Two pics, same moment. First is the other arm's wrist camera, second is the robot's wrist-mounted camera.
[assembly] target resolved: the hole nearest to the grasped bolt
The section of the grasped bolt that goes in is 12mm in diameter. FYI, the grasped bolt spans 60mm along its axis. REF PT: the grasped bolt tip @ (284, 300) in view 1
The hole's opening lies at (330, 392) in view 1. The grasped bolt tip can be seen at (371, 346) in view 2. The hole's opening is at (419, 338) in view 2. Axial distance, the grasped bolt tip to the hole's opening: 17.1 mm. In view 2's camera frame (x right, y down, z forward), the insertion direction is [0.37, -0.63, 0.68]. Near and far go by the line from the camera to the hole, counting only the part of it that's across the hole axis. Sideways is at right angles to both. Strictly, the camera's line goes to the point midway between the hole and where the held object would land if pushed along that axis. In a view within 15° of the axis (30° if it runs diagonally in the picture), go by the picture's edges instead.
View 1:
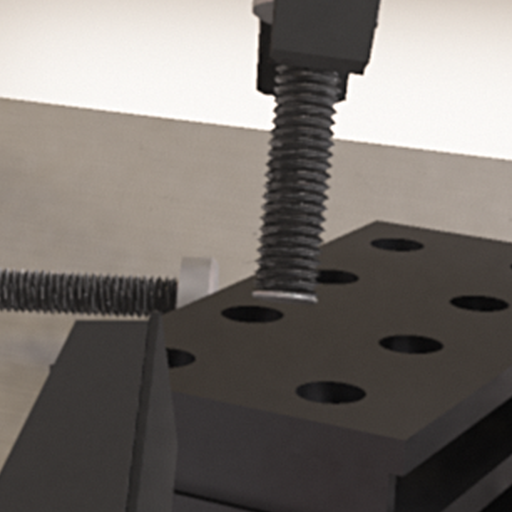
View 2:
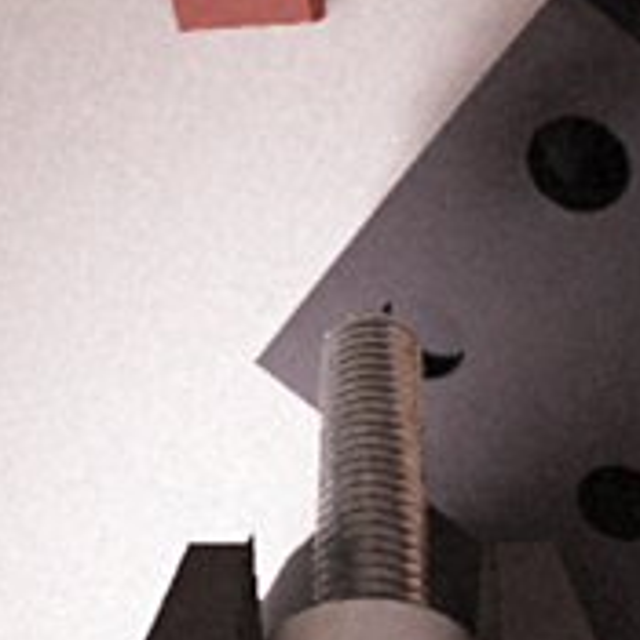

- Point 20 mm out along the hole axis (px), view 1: (336, 284)
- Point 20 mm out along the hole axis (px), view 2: (363, 420)
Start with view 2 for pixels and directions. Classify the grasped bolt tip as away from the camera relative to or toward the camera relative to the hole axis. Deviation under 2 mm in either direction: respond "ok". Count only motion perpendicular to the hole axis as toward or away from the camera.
Toward
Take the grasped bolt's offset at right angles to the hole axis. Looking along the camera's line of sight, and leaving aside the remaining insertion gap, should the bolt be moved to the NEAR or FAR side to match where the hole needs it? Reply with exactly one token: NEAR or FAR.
FAR
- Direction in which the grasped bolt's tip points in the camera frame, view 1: [-0.11, 0.99, -0.06]
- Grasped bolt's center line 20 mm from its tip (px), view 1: (296, 188)
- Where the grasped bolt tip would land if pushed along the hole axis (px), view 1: (280, 392)
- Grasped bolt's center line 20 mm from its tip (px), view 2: (370, 460)
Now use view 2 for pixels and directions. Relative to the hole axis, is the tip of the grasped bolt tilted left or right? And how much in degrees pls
21° left
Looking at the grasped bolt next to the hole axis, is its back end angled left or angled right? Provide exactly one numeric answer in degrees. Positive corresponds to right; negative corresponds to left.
21
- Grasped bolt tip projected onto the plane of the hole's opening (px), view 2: (419, 280)
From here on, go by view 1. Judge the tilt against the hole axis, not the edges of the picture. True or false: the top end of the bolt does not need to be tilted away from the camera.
True
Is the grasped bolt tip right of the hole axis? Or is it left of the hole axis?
Left
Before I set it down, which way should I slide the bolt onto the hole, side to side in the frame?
Right
